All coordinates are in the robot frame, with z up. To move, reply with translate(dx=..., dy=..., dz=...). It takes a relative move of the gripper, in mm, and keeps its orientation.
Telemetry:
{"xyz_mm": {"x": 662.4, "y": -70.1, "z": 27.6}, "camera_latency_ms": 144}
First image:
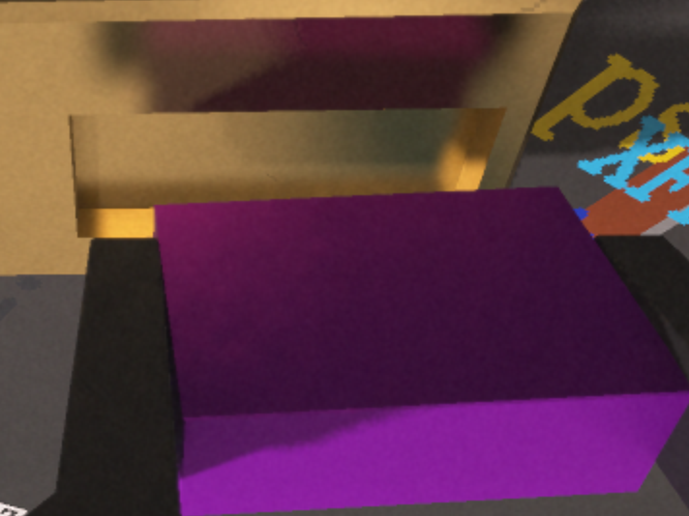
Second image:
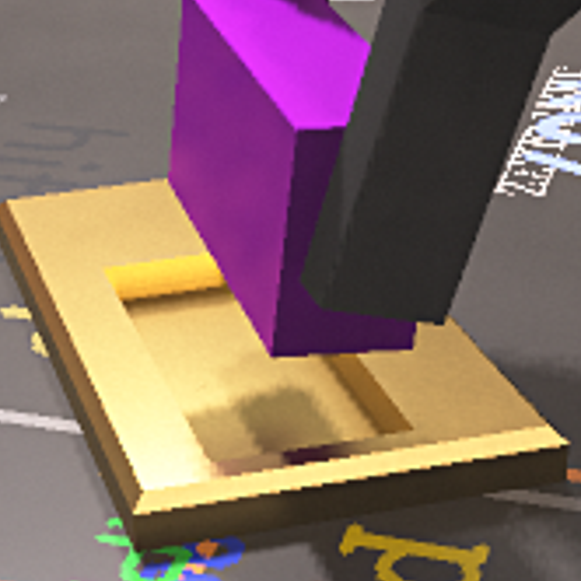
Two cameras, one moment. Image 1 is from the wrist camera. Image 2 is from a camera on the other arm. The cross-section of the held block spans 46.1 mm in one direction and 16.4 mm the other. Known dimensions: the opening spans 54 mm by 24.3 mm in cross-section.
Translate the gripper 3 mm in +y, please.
translate(dx=0.0, dy=3.0, dz=0.0)
